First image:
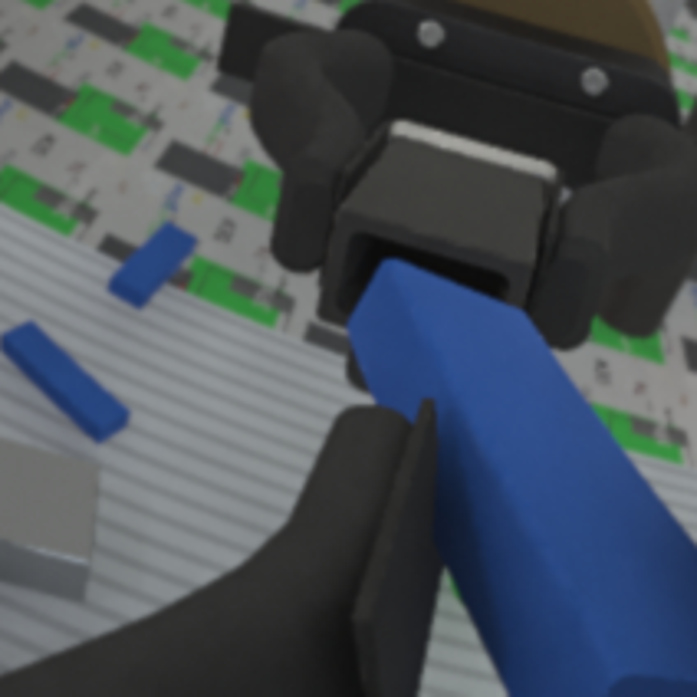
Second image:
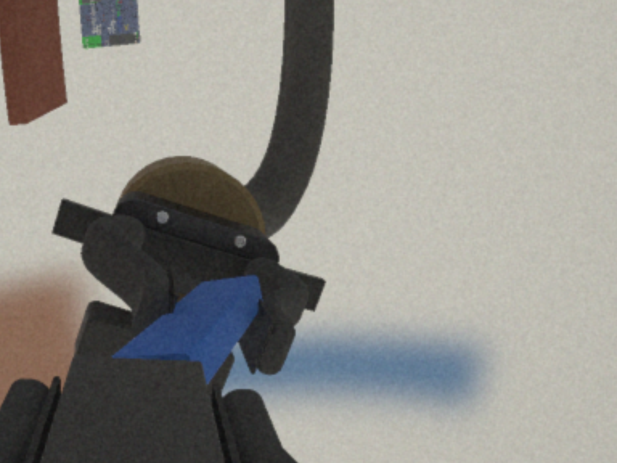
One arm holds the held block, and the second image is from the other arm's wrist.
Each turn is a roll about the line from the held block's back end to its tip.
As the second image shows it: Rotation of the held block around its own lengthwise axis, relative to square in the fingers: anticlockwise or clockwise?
anticlockwise
